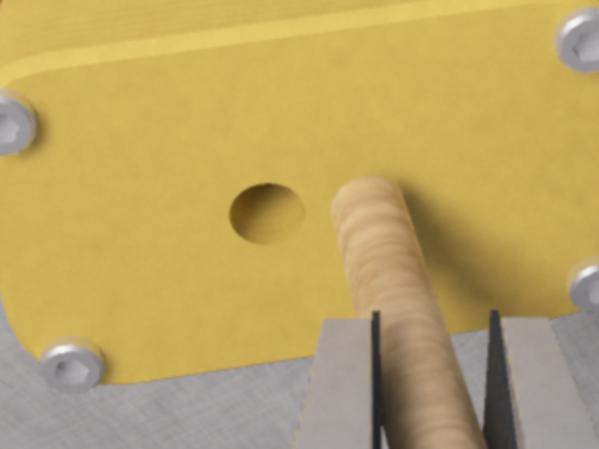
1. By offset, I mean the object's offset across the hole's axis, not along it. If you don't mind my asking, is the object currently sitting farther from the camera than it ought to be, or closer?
closer

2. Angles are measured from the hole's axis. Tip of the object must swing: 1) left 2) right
2

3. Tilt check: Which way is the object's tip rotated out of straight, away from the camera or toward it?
The tip is rotated 2° away from the camera.

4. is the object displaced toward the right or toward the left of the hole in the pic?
toward the right

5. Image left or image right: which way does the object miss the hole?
Image right

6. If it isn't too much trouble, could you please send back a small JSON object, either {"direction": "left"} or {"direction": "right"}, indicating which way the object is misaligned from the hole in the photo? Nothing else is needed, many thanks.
{"direction": "right"}
